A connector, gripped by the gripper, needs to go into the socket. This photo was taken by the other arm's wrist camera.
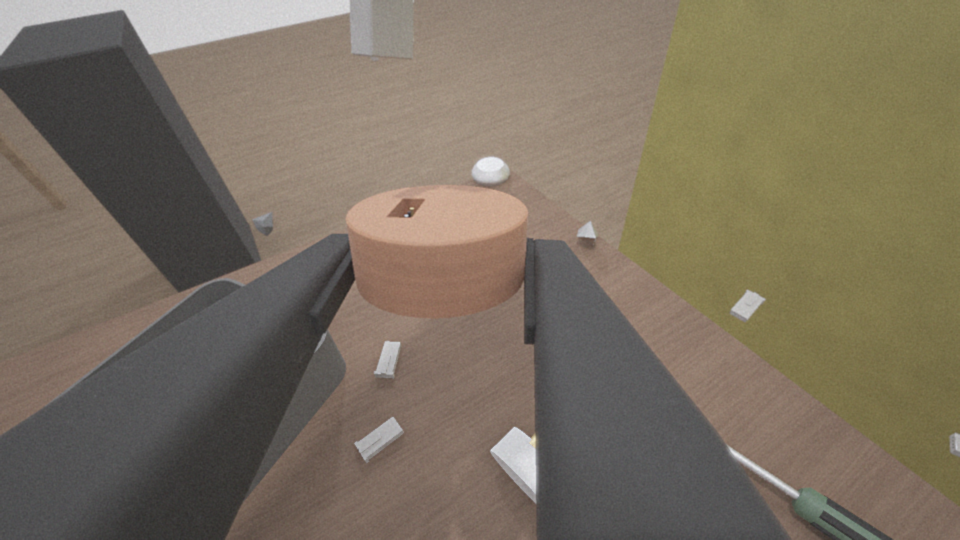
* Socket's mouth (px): (407, 207)
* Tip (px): (384, 57)
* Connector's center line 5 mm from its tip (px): (383, 27)
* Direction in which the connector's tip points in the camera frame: [-0.09, 0.88, 0.46]
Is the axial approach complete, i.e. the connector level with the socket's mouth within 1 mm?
No
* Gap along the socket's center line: 30 mm
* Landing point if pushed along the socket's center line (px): (398, 204)
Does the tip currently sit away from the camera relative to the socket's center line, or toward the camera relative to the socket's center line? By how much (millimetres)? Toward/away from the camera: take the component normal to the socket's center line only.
Away, 3 mm
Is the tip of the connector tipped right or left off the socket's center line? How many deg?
Left, 5°
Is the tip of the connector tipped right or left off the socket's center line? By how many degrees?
Left, 5°
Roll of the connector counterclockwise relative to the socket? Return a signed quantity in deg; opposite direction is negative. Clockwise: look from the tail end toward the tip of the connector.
-21
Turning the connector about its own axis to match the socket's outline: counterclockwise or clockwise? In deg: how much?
Counterclockwise, 21°
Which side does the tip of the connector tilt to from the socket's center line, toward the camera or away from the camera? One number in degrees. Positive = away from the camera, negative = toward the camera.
1
